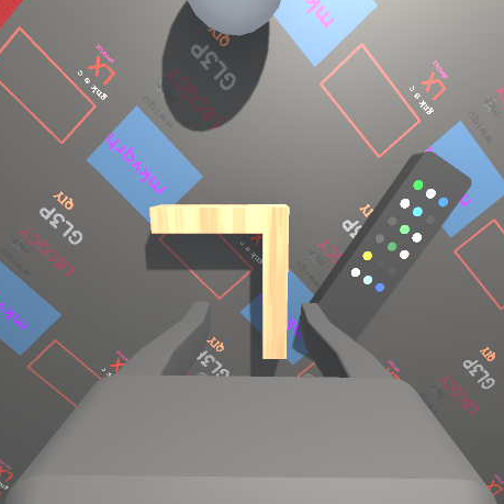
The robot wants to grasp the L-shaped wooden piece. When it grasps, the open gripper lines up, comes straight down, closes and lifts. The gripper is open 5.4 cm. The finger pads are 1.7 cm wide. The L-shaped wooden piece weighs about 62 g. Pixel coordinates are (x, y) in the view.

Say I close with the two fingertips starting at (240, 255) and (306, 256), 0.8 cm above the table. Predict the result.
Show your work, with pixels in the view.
Way in: clear.
The fingers overlap it by 1.9 cm from their tips.
Width at the pads: 1.8 cm
Once gripped, the pads press on it head-on.
Weight: about 62 g
Center of mass: (249, 256), 2.0 cm horizontally from the middle of where it's gripped
The pads can hold that.
Answer: It's held firmly, and lifts cleanly.
